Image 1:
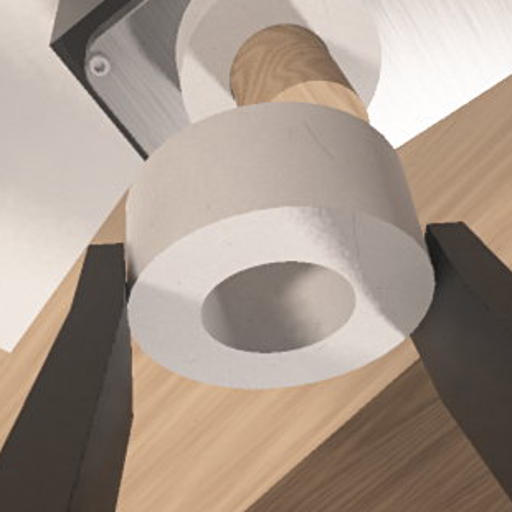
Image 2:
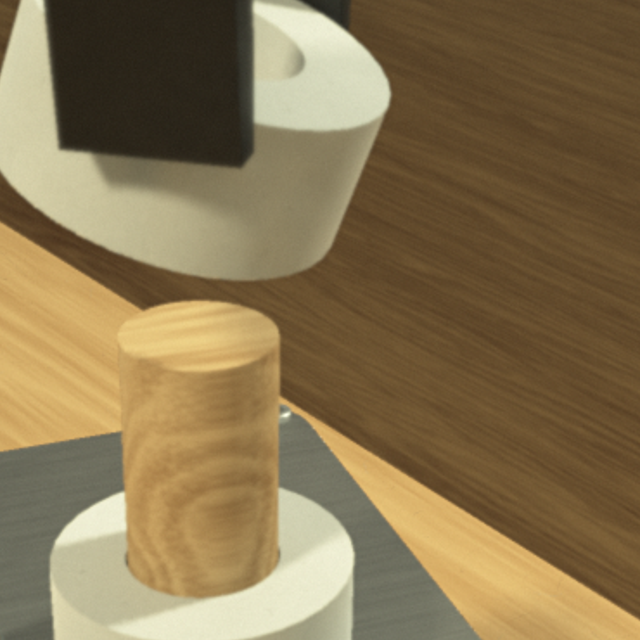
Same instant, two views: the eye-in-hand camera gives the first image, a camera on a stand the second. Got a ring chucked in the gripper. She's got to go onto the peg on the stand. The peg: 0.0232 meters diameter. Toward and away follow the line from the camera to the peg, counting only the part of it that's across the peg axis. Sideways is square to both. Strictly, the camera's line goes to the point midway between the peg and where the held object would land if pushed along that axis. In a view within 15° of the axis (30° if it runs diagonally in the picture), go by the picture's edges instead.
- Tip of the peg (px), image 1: (310, 138)
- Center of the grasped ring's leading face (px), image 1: (262, 209)
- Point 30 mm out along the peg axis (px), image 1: (344, 208)
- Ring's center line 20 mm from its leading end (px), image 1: (276, 303)
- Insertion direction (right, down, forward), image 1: [0.01, -0.57, 0.82]
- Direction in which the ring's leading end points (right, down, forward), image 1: [0.00, -0.81, 0.59]
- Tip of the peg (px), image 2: (198, 334)
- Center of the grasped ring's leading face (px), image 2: (164, 178)
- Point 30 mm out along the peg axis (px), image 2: (194, 136)
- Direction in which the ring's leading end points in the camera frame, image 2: [-0.36, 0.79, 0.50]
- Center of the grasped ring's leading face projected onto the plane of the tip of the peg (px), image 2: (170, 375)
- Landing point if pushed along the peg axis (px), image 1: (241, 142)
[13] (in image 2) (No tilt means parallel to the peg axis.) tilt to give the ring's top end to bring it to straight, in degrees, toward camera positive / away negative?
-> -7°
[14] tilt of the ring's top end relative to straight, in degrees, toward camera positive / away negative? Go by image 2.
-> +7°
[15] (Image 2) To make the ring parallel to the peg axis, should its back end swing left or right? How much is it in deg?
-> Left, 18°
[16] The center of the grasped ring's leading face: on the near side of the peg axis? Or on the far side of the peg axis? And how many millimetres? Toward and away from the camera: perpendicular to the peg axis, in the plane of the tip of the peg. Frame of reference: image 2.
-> Near side, 12.8 mm
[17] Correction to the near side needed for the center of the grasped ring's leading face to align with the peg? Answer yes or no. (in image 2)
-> No
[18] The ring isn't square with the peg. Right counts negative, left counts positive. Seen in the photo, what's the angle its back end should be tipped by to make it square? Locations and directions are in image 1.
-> -8°
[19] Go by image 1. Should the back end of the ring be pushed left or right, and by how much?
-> Right, 8°
